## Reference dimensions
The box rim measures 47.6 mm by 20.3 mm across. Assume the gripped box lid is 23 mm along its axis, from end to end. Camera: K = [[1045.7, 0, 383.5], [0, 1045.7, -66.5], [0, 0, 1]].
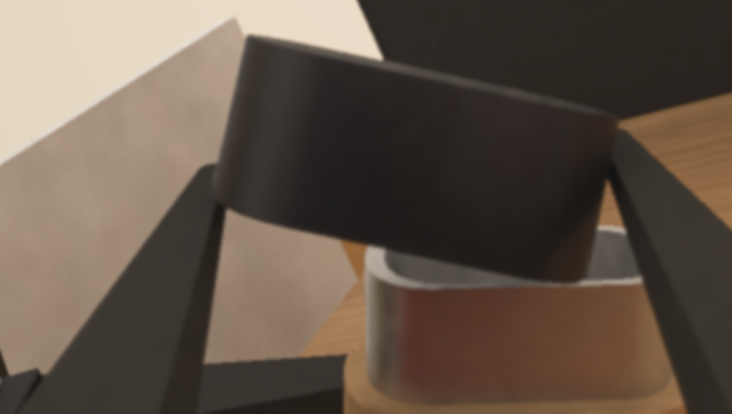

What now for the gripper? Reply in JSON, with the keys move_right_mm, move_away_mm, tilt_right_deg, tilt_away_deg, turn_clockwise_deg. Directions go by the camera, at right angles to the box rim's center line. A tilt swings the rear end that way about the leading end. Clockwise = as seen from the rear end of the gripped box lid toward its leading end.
{"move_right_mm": 17.9, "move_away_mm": 14.2, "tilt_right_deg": -12, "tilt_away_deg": -13, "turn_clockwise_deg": -2}

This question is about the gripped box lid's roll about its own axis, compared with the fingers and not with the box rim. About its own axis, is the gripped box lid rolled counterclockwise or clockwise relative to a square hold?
Counterclockwise
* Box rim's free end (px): (519, 255)
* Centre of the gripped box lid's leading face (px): (398, 232)
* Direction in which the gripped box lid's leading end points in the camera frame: [-0.21, 0.97, -0.08]
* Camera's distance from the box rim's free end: 17.0 cm
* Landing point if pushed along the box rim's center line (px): (398, 295)
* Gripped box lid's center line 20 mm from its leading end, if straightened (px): (397, 94)
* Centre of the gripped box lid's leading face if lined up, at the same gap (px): (520, 196)
